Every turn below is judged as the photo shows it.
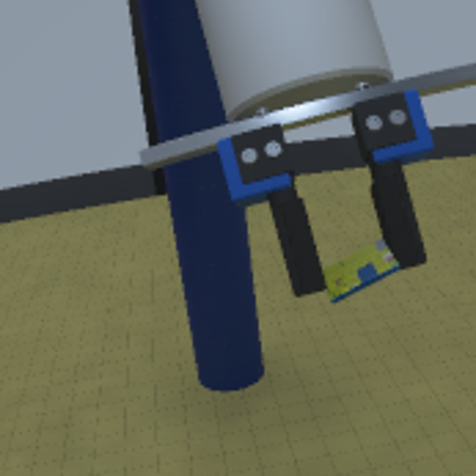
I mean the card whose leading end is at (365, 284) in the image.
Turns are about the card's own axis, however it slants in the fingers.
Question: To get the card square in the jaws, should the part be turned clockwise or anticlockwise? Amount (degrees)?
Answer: 14° clockwise
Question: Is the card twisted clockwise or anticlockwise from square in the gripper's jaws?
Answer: Anticlockwise
